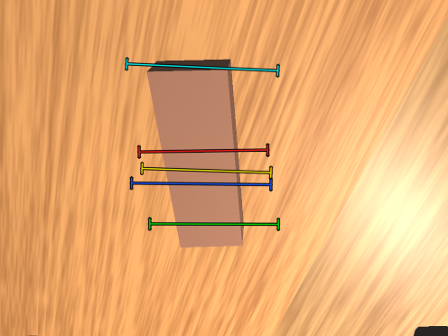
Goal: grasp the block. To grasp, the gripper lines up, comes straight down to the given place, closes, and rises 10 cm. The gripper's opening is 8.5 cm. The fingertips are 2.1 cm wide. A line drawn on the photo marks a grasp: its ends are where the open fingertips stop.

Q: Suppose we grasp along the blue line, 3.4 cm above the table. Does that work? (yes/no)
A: no
